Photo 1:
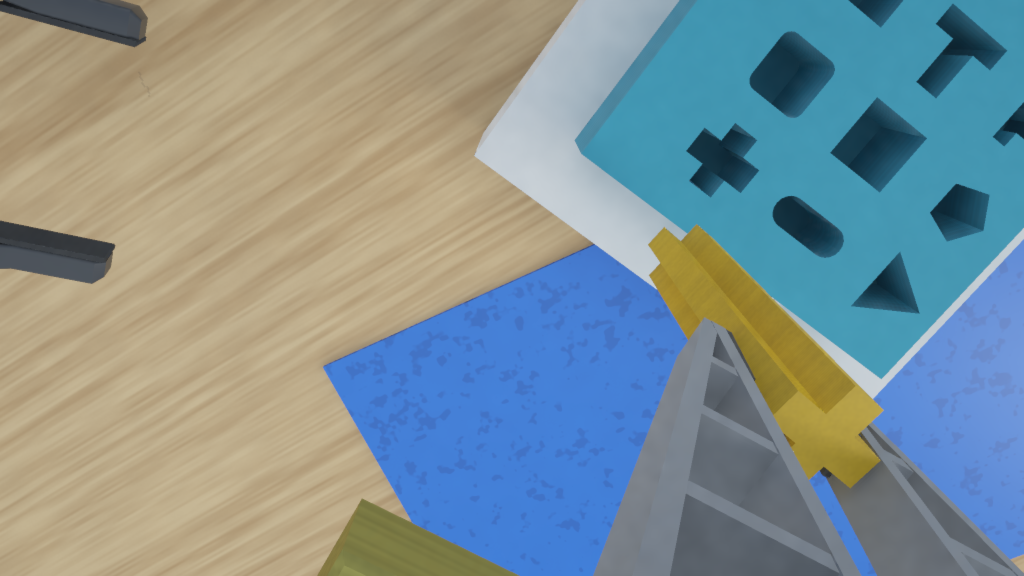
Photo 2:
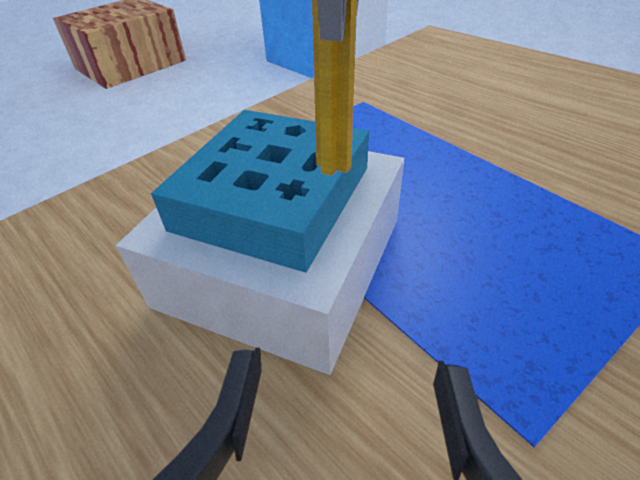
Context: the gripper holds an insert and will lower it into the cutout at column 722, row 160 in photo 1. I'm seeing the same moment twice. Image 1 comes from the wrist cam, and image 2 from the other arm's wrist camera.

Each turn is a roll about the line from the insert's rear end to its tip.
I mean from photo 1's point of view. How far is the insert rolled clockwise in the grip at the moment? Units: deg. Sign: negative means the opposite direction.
11
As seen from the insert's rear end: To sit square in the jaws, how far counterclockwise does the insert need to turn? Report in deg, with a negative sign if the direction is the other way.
11
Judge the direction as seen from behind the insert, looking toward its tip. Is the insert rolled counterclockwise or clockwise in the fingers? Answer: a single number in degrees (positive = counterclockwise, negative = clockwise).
-11
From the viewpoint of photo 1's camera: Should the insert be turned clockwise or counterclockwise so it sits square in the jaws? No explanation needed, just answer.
counterclockwise
